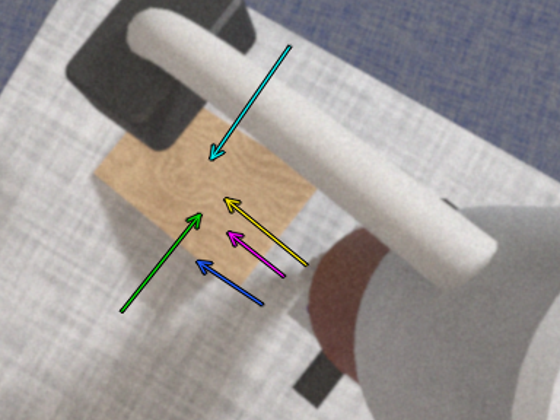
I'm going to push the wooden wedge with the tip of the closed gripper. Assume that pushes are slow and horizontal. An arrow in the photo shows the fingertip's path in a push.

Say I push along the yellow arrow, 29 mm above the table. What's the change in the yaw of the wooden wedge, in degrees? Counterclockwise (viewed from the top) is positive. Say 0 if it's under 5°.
0

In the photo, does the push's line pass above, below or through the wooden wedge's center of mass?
Through it

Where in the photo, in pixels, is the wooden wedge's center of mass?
[215, 194]

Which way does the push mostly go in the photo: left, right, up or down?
left
